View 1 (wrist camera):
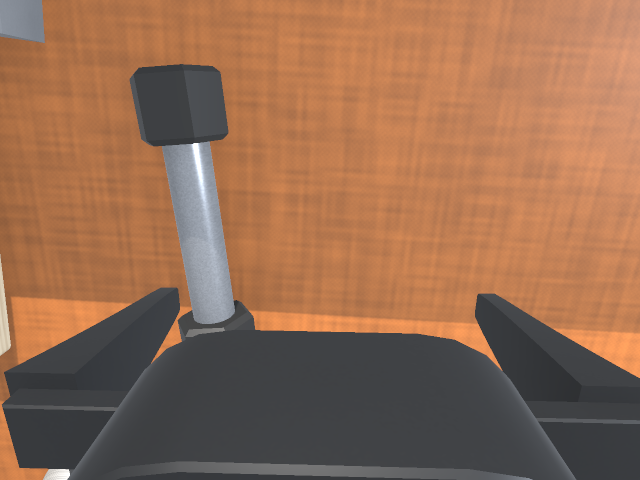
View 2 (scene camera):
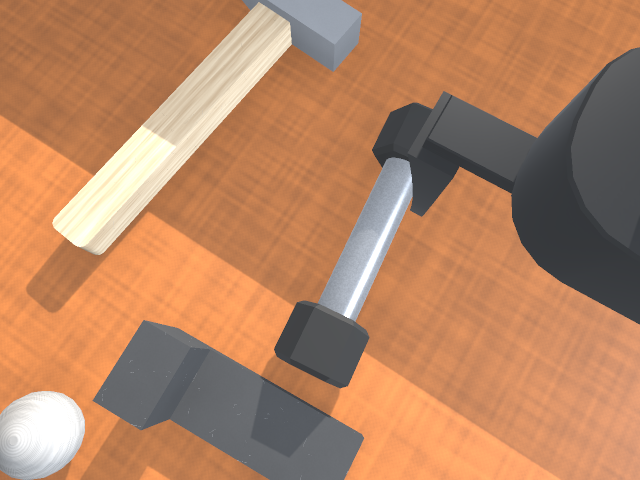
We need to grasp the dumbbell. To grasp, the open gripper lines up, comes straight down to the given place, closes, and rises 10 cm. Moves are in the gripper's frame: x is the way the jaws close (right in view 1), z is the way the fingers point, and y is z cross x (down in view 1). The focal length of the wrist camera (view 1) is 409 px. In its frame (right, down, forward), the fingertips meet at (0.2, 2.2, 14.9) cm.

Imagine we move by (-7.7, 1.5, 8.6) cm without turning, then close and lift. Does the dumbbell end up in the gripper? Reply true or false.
true

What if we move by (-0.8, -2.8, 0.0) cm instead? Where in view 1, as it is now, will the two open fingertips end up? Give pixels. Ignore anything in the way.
(149, 223) and (463, 228)

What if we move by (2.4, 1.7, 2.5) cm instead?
(258, 310) and (508, 315)

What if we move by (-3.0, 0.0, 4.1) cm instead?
(145, 257) and (378, 261)

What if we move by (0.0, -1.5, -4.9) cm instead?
(101, 334) and (555, 344)

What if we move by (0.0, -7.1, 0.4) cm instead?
(162, 93) and (500, 97)

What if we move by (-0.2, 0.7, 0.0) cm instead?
(175, 316) and (467, 322)

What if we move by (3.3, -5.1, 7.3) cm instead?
(287, 140) and (507, 143)

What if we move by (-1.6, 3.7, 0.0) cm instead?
(148, 383) and (422, 389)
